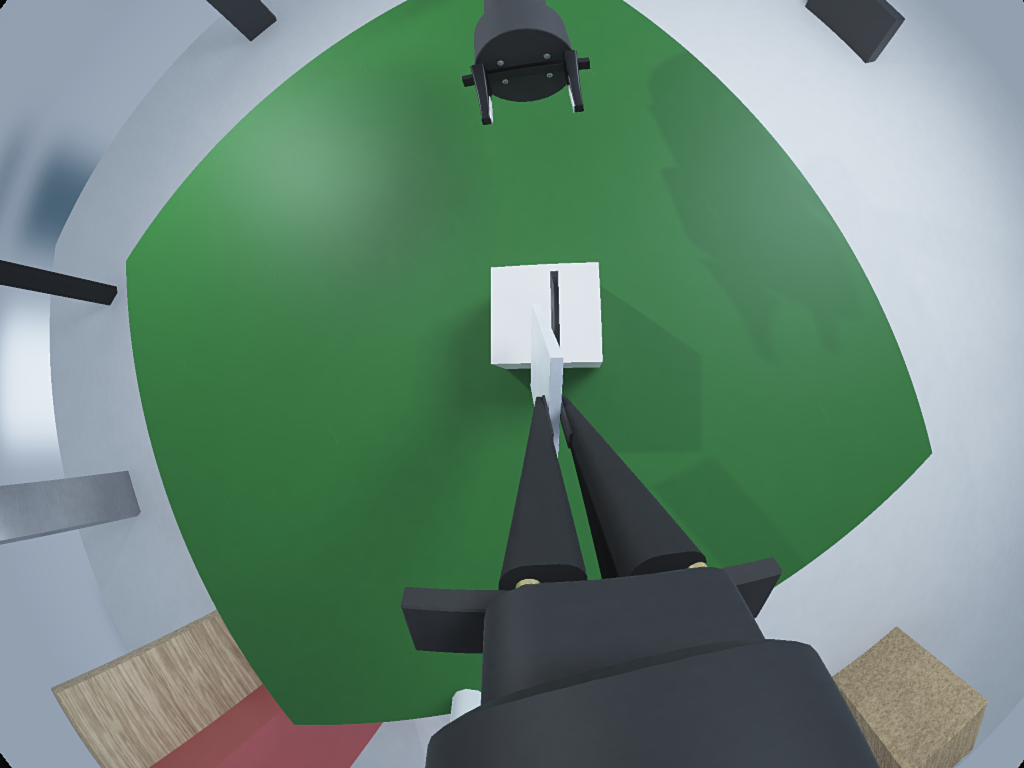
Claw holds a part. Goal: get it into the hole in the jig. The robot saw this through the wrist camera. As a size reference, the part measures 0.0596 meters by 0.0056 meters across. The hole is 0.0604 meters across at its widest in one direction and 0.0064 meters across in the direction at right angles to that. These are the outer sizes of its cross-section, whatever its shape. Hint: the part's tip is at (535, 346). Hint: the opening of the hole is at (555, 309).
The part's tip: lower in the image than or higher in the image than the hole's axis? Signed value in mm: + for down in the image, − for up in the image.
+29.7
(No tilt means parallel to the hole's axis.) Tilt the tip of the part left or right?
Right
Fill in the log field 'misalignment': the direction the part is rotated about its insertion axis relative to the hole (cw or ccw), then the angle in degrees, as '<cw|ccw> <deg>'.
cw 2.2
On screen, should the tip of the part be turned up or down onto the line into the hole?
down
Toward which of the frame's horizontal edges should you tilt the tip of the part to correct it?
Toward the bottom edge
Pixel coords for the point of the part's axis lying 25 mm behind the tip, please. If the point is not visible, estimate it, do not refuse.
(538, 359)
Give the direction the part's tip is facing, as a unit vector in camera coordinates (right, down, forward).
[-0.04, -0.41, 0.91]
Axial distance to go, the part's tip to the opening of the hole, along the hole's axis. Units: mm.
Unclear when looking along the axis: probably 12 to 42 mm. A side view would settle it.
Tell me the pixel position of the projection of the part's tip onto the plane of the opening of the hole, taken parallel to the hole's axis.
(538, 349)
